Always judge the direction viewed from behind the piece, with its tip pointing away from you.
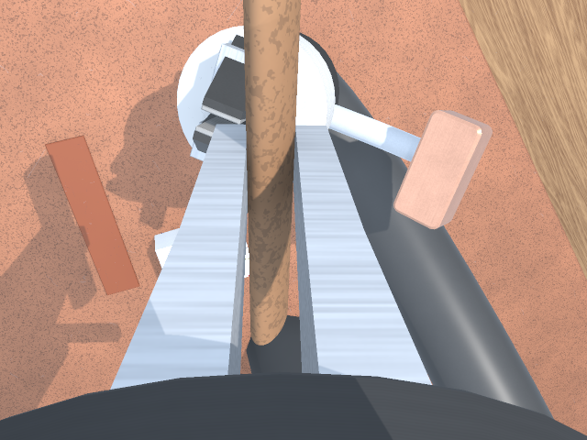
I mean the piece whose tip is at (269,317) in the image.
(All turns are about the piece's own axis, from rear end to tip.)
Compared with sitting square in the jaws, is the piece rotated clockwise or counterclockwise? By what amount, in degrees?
16.9 degrees clockwise
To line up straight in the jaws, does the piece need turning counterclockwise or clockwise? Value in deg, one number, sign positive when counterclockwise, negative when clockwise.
+16.9
